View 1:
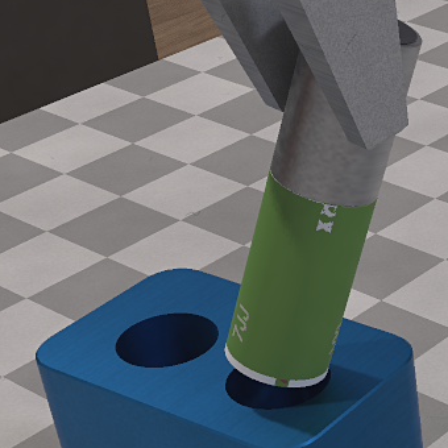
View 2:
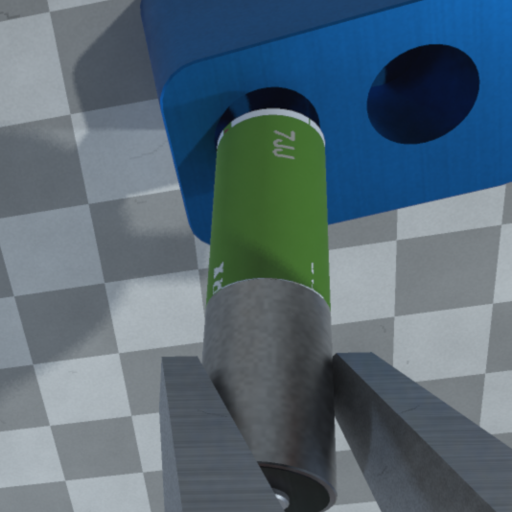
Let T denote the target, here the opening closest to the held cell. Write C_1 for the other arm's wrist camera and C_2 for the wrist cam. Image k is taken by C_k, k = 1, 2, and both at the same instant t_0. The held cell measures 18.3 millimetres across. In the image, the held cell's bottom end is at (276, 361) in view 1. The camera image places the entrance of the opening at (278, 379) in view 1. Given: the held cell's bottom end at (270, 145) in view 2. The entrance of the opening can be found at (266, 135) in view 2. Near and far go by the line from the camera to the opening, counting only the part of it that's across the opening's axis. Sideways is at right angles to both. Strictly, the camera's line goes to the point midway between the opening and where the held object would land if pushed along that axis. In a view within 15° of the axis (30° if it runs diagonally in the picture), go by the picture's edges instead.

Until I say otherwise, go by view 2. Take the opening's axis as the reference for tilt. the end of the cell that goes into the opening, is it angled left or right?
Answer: right
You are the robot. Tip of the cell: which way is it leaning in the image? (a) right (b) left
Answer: a
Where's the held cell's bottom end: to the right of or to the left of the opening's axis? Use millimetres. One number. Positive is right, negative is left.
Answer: -0.2
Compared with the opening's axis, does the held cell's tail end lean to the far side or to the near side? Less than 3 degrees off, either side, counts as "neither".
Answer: Far side
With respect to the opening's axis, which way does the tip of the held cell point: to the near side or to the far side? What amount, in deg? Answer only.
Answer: 13 degrees to the near side
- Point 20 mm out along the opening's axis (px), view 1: (262, 285)
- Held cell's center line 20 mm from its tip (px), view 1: (302, 264)
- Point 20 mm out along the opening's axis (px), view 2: (290, 189)
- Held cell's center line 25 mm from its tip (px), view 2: (268, 256)
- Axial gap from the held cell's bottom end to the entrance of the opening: 4.0 mm
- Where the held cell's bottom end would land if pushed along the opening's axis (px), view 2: (265, 136)
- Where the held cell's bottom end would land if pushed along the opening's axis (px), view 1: (279, 379)
